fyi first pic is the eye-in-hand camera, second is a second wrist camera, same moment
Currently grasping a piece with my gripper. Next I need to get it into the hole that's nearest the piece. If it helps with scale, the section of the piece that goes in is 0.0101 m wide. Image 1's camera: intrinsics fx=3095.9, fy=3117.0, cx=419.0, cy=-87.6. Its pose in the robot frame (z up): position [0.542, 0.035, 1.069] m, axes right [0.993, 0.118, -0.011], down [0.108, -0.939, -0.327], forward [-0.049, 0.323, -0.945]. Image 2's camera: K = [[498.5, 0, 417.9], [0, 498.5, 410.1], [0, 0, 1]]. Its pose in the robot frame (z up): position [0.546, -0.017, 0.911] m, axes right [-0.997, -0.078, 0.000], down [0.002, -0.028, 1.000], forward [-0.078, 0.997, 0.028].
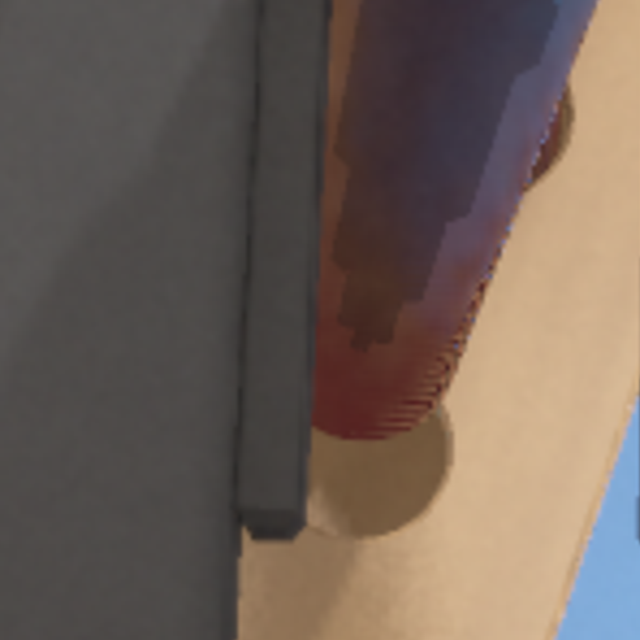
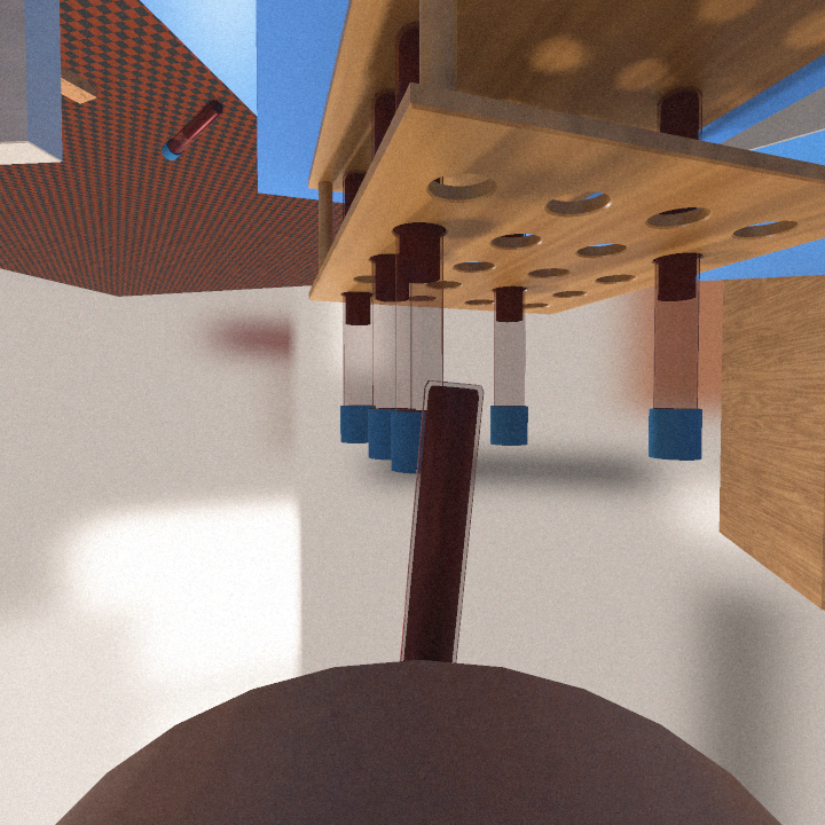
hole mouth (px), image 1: (359, 447)
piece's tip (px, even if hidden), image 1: (361, 350)
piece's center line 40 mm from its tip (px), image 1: (424, 105)
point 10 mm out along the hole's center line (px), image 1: (354, 419)
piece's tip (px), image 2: (454, 383)
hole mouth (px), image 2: (461, 189)
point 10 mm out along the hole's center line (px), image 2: (461, 249)
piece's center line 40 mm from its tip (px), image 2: (432, 610)
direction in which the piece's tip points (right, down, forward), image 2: [0.09, -0.99, -0.08]
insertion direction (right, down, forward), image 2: [0.00, -1.00, -0.03]
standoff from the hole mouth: 32.3 mm
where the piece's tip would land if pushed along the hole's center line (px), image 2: (455, 188)
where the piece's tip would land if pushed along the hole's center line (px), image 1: (376, 451)
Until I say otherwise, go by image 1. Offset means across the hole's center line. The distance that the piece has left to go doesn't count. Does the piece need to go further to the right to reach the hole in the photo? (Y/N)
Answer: N
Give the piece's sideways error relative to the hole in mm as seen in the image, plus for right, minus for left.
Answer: +1.0 mm
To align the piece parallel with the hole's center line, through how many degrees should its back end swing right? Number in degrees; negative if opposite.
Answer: -5
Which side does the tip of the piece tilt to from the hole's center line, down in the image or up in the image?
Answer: down
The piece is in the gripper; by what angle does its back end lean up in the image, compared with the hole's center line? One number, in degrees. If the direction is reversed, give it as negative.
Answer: +3
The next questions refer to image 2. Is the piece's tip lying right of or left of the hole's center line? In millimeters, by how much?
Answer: left, 1.0 mm
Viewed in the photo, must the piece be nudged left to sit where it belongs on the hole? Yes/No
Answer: No
